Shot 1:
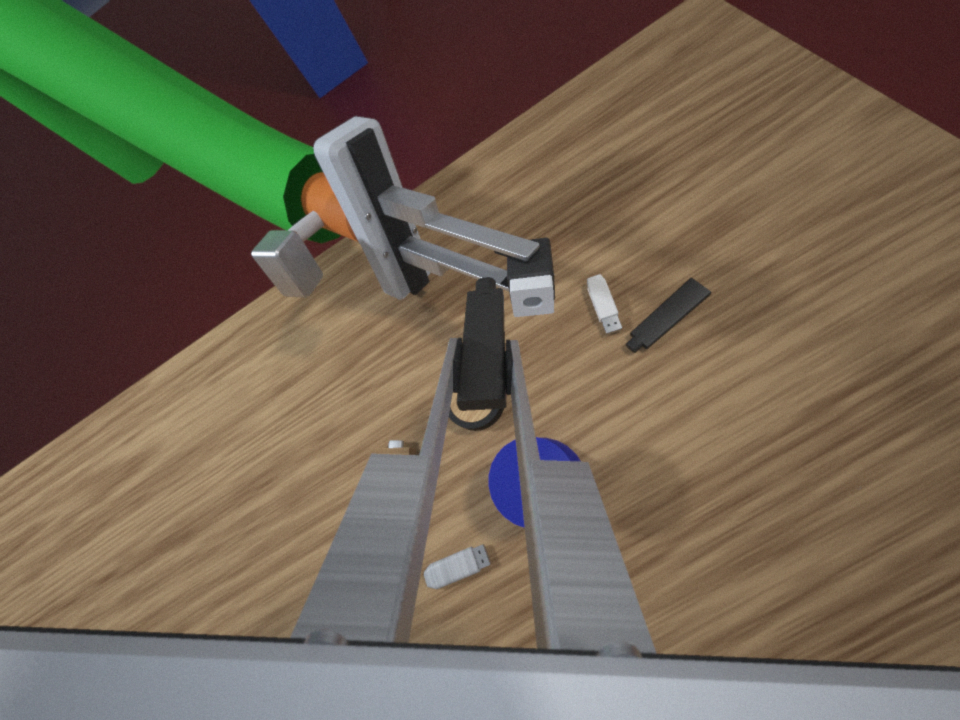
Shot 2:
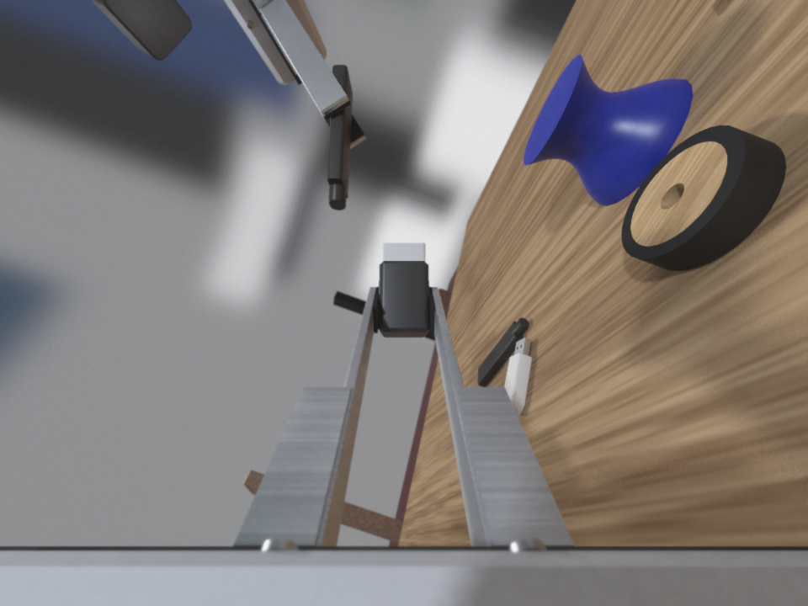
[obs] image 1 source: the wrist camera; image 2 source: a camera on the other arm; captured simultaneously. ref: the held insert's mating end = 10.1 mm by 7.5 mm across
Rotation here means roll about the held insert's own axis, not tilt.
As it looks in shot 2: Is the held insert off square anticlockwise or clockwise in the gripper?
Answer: clockwise
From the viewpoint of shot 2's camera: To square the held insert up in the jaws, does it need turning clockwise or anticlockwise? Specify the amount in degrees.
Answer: anticlockwise, 10.4°
